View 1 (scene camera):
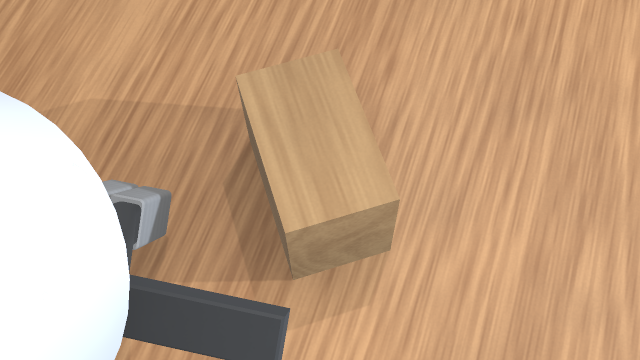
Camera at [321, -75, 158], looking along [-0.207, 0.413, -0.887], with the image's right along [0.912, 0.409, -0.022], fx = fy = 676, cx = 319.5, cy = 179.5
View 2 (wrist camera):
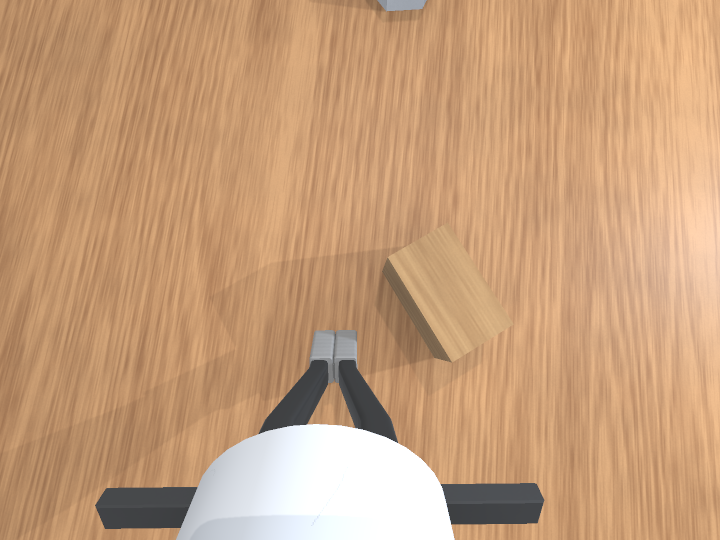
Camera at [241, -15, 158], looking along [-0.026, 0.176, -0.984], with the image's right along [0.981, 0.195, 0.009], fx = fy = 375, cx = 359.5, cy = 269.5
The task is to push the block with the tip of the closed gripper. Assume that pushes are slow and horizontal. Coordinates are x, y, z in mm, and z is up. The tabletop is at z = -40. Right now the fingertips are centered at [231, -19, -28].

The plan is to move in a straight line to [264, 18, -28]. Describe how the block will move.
It slides, and turns clockwise by about 25° (seen from above).

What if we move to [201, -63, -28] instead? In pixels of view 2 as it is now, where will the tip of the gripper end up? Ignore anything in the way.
[253, 422]
